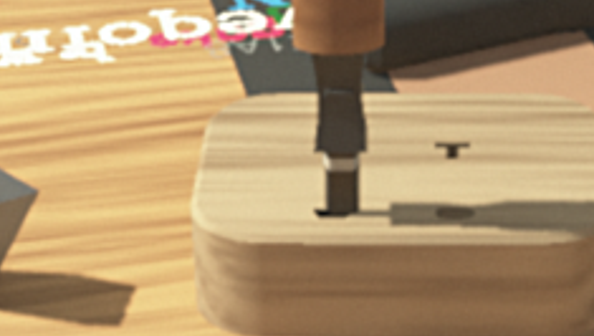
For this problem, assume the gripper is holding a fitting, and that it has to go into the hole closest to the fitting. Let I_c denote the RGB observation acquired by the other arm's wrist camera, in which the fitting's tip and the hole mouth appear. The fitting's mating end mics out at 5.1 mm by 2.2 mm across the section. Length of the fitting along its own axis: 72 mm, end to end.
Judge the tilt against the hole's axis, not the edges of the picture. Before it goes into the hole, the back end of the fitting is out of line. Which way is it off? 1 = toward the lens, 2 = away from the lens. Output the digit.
2
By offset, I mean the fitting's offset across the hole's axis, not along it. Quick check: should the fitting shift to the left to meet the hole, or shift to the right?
It should shift to the left.
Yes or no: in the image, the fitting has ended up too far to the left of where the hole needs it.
No
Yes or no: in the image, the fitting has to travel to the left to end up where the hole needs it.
Yes
